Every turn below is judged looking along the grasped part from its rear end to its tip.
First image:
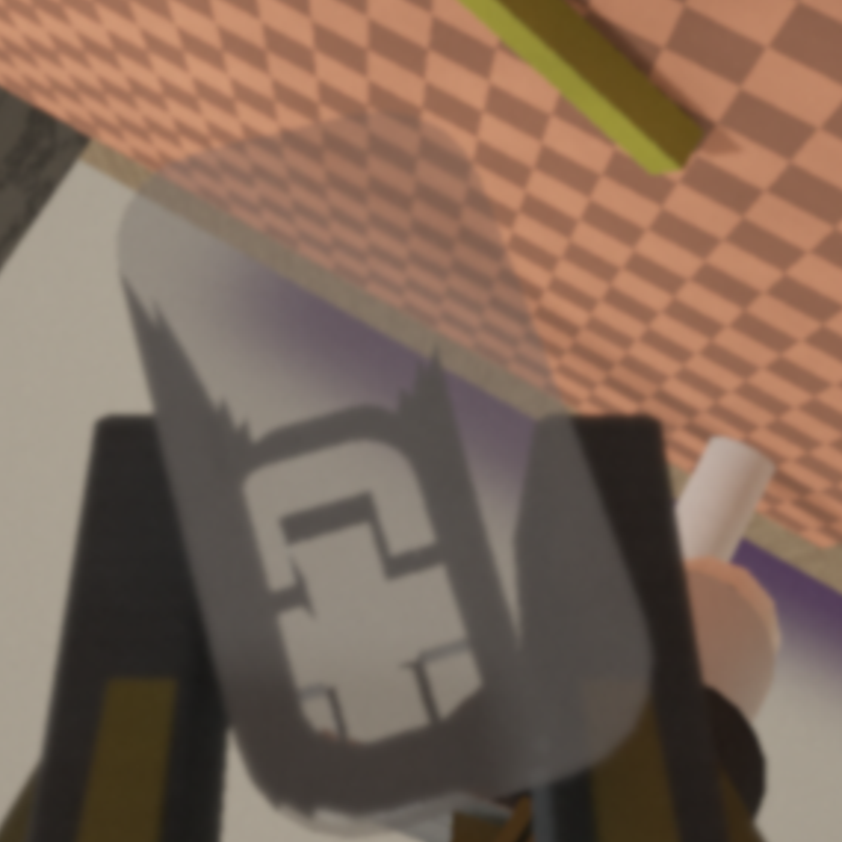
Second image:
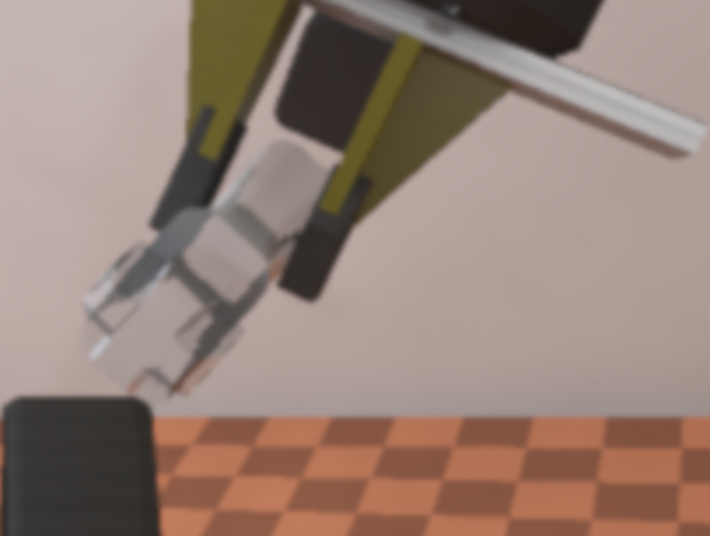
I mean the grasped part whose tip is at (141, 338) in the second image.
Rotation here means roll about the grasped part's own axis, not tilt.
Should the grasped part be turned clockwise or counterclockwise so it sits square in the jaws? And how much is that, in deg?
16.8 deg clockwise
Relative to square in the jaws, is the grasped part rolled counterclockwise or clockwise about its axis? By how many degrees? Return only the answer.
16.8 deg counterclockwise
